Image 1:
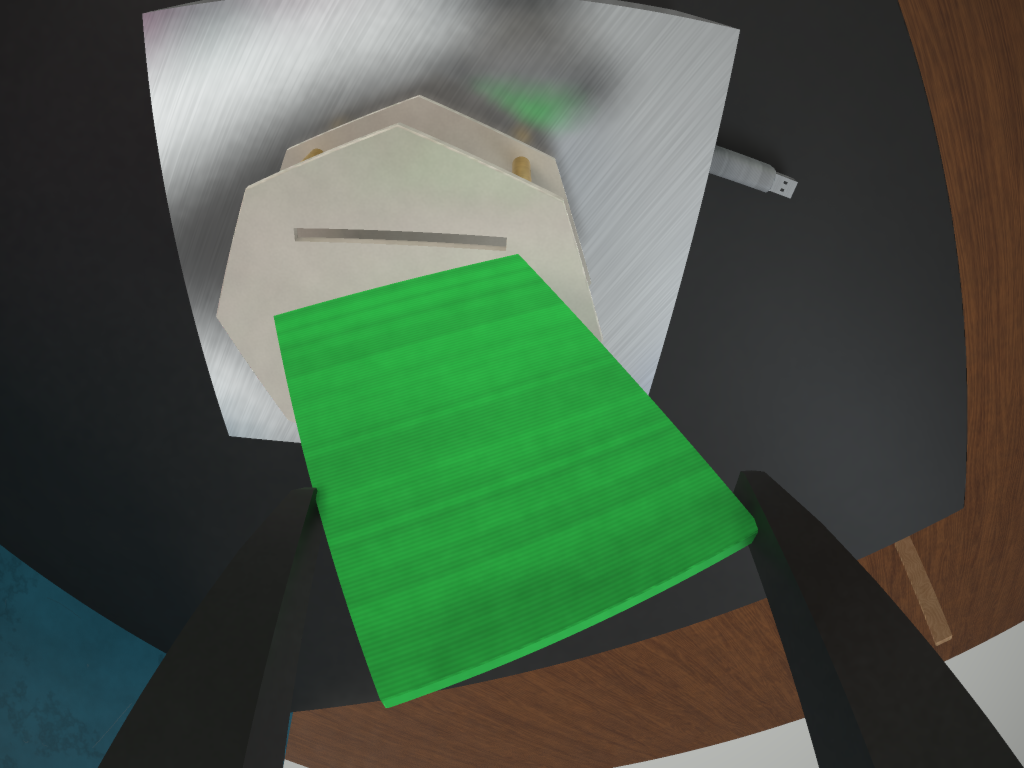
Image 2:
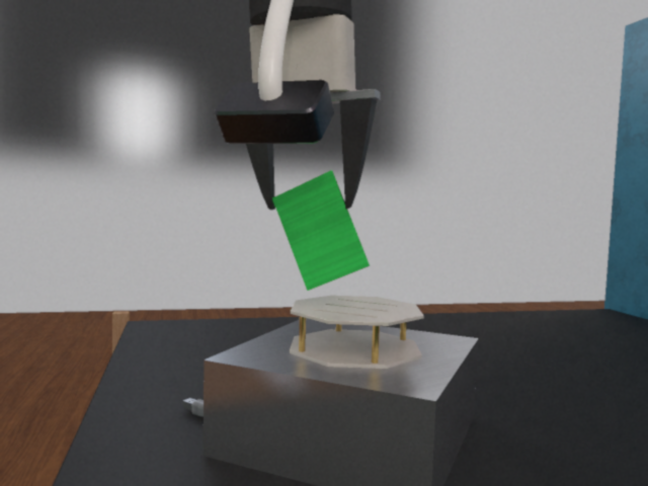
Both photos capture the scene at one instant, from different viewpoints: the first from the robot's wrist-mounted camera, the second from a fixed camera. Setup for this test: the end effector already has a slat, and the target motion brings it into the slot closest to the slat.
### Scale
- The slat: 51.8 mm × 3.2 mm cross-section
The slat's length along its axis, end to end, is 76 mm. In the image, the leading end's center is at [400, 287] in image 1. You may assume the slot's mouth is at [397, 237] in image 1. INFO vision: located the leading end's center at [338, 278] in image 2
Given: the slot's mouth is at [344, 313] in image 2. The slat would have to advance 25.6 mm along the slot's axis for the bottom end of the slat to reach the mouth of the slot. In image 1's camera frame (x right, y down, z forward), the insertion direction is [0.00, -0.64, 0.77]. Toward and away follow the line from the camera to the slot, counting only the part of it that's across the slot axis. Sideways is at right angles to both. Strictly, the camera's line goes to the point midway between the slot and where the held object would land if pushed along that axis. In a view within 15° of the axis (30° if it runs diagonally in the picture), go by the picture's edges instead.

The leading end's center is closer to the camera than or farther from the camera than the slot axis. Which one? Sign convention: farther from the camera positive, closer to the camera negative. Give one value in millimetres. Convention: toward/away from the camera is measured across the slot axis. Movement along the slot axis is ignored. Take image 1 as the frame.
-3.0

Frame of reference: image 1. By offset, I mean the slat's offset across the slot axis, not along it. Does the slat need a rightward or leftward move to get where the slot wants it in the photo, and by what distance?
Leftward, 4.3 mm

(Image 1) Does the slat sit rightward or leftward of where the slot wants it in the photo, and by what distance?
Rightward, 4.3 mm

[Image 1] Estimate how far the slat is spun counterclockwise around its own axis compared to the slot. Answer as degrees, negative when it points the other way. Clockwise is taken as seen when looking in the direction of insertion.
5

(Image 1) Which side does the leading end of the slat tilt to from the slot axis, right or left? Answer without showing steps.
left
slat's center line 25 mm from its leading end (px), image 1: [441, 361]
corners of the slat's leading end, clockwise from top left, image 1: [273, 315], [517, 253], [517, 266], [277, 328]
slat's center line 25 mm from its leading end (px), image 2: [325, 247]
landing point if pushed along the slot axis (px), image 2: [336, 312]
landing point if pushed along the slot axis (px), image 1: [418, 233]

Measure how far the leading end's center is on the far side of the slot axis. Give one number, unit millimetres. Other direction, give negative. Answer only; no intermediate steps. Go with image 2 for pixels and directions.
0.5

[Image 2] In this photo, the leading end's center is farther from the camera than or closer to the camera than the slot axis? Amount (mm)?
0.5 mm farther
